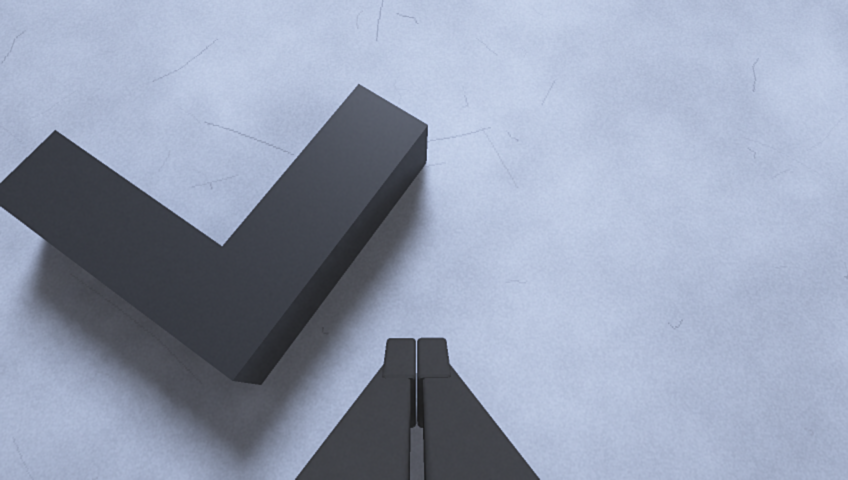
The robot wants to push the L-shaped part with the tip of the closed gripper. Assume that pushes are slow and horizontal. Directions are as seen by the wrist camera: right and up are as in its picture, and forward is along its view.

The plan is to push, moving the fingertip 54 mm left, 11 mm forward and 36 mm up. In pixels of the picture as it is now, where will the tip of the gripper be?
(217, 220)

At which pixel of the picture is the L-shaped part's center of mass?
(234, 233)

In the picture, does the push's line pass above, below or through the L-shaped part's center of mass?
Through it

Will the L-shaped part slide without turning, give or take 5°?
Yes

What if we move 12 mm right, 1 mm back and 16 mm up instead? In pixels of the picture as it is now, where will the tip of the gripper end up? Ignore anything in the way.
(464, 298)
